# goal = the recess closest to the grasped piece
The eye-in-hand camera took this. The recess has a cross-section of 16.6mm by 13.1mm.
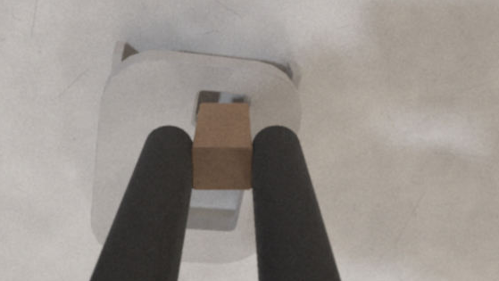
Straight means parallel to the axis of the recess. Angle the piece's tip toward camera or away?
toward

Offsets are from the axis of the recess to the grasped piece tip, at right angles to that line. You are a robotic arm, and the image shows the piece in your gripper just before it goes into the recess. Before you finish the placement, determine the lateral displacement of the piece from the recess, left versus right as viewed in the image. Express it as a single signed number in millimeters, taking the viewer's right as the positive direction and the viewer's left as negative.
+0.6 mm

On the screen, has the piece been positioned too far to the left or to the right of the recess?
It has been positioned too far to the right.

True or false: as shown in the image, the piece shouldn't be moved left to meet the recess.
False

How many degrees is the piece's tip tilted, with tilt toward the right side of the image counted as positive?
4°

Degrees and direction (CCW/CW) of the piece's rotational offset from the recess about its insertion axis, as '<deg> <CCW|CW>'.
9 CCW

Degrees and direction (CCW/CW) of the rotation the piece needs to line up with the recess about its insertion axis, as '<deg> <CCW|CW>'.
9 CW

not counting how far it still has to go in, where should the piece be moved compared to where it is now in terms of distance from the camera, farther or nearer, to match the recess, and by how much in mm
farther, 0.9 mm
